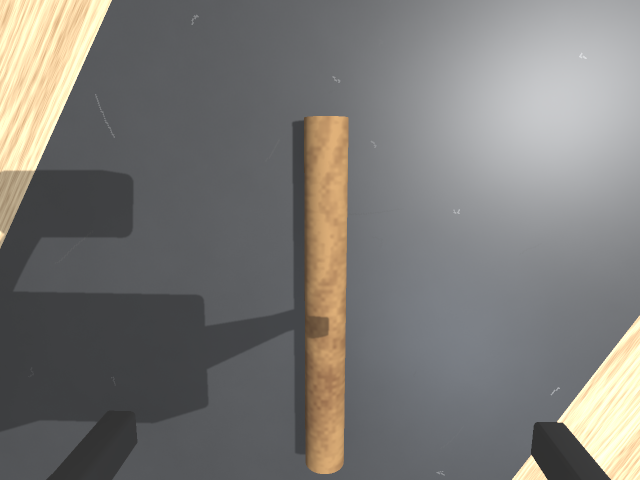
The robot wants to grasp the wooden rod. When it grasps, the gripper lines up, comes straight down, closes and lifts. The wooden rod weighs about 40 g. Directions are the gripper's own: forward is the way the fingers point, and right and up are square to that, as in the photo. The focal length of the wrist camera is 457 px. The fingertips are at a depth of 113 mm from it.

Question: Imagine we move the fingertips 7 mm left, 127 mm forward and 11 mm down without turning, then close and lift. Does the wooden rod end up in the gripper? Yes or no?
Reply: Yes

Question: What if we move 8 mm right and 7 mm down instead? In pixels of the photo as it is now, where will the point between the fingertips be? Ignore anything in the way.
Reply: (362, 459)

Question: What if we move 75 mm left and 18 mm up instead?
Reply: (22, 356)

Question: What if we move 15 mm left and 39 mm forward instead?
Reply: (288, 359)
